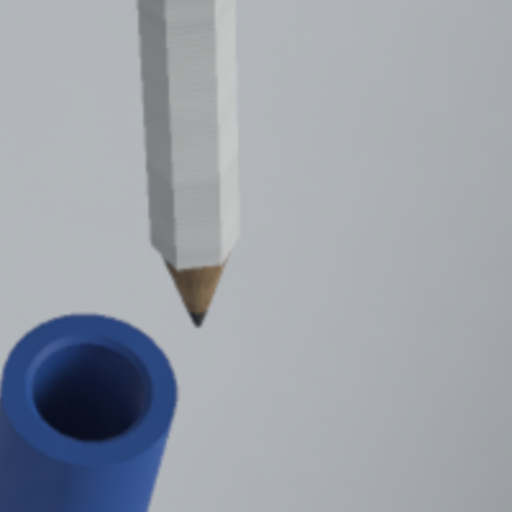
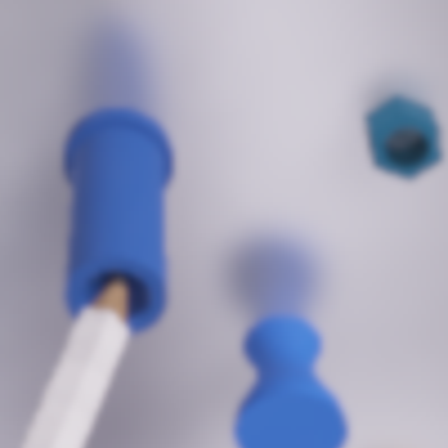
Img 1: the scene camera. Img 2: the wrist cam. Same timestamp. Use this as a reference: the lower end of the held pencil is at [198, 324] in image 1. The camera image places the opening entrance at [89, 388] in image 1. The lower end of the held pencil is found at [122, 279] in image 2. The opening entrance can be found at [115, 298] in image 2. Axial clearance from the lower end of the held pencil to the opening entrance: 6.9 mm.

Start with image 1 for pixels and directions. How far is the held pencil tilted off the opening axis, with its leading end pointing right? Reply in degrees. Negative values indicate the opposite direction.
11
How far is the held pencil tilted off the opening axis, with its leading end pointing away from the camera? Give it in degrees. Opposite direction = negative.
-10
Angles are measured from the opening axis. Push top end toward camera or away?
toward
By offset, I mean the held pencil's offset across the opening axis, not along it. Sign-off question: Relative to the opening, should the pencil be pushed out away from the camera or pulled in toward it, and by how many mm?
In toward the camera, 5.1 mm
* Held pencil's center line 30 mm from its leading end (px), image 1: [188, 75]
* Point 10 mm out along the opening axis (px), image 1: [100, 333]
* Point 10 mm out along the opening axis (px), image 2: [114, 341]
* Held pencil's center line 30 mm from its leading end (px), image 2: [59, 428]
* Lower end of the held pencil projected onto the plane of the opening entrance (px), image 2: [123, 250]
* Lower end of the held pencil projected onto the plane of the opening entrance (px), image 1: [187, 362]
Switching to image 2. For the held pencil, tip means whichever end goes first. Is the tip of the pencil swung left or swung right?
It's swung right.
